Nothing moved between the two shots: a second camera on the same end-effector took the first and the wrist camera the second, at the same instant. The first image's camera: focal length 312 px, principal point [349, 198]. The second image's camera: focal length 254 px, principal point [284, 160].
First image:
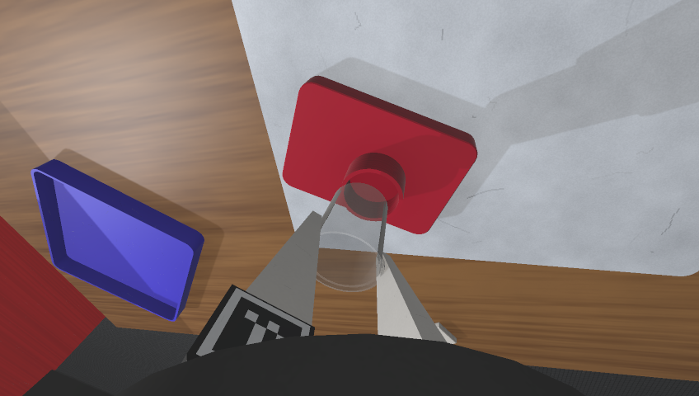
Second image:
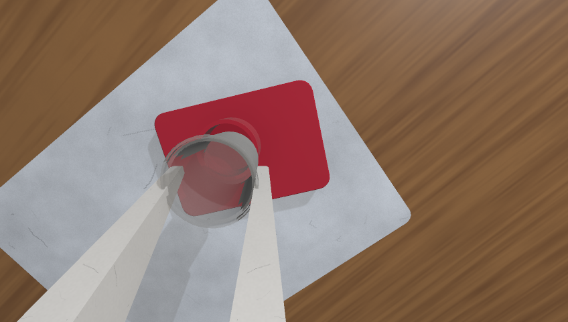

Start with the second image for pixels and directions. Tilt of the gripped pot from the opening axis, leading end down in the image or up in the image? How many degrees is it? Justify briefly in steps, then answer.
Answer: Leading end at [230, 159]
30 mm back along its center line: [217, 174]
If it were straight, that would be at [217, 173]
The difference has a component of 0.3 px down in the image
At about 2.19 px/mm, that's 0.3 / 2.19 = 0.1 mm
Its tail end leans asin(0.1 / 30) = 0° that way
Answer: 0 degrees
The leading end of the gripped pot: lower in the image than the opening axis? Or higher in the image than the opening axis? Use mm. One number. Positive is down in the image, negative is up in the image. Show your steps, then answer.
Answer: Leading end at [230, 159], opening at [227, 150]
Gap along the axis ≈ 15.8 mm
Pushed straight in, it lands at [235, 153]
Its miss has a component of 2.8 px down in the image
Scale that way ≈ 1.6 px/mm
Offset = 2.8 / 1.6 = 1.7 mm
Answer: 1.7
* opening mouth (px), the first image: [370, 196]
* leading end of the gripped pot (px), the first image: [360, 206]
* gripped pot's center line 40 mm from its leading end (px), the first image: [343, 258]
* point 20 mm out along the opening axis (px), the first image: [365, 217]
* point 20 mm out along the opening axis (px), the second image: [219, 157]
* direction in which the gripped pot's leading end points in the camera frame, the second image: [-0.01, -0.23, 0.97]
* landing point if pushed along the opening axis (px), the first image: [365, 190]
